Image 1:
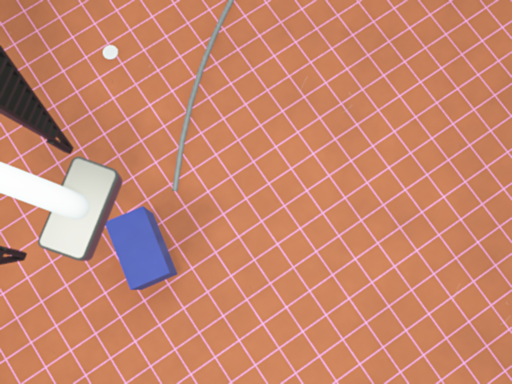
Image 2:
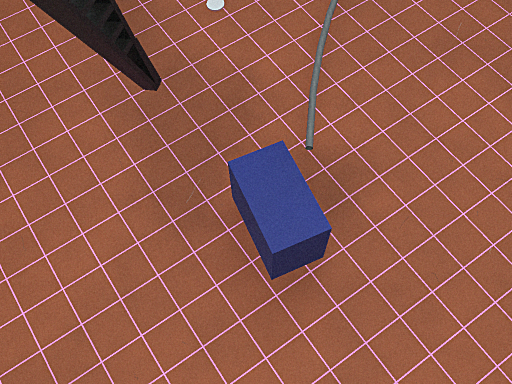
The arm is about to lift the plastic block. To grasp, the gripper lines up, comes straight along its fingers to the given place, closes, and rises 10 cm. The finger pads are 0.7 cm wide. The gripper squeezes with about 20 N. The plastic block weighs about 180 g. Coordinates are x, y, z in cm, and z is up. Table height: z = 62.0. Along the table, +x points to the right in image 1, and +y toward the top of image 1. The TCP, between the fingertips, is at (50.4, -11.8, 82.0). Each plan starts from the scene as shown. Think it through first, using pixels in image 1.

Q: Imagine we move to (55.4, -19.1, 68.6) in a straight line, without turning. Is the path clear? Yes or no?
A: Path of the gripper's tip: (46, 201) to (141, 294)
Height above the table: 20.0 cm to 6.6 cm
Nothing is in the way.
Answer: Yes

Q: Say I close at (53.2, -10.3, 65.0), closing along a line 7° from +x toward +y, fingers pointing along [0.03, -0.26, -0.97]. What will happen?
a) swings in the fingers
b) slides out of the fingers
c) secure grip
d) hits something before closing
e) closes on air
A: Open fingertips: (93, 218) and (168, 209)
Their height above the table: 3.0 cm
Way in: clear.
The fingers overlap it by 2.0 cm from their tips.
They meet a corner or a slope.
That's too steep for friction to hold.
Answer: b

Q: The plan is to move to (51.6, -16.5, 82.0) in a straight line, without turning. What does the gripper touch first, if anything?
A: Path of the gripper's tip: (46, 201) to (57, 261)
Height above the table: 20.0 cm to 20.0 cm
Nothing is in the way.
Answer: Nothing

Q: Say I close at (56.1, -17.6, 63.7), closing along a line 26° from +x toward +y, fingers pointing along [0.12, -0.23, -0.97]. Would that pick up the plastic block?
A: Open fingertips: (122, 297) and (191, 262)
Their height above the table: 1.7 cm
Way in: clear.
The fingers overlap it by 4.4 cm from their tips.
Width at the pads: 4.4 cm
Once gripped, the pads press on it head-on.
Weight: about 180 g
Center of mass: (142, 249)
The pads can hold that.
Answer: Yes

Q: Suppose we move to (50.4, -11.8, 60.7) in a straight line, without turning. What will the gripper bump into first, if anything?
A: Path of the gripper's tip: (46, 201) to (115, 231)
Height above the table: 20.0 cm to -1.3 cm
After 19.9 cm, a finger hits the table at (125, 191).
Answer: The table

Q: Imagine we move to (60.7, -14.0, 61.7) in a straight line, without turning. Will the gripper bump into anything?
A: Path of the gripper's tip: (46, 201) to (200, 248)
Height above the table: 20.0 cm to -0.3 cm
After 15.9 cm, a finger hits the plastic block at (145, 279).
Answer: Yes

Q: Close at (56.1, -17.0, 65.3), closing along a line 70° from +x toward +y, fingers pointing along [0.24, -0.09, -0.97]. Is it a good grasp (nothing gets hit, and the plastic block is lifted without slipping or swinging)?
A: Open fingertips: (139, 311) and (168, 238)
Their height above the table: 3.3 cm
Way in: clear.
The fingers overlap it by 2.7 cm from their tips.
They meet a corner or a slope.
That's too steep for friction to hold.
Answer: No.

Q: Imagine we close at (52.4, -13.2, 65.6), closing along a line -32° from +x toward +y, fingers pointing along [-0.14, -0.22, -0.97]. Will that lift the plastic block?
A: Open fingertips: (90, 218) and (153, 258)
Their height above the table: 3.6 cm
Way in: a finger hits the plastic block at (158, 252).
Answer: No
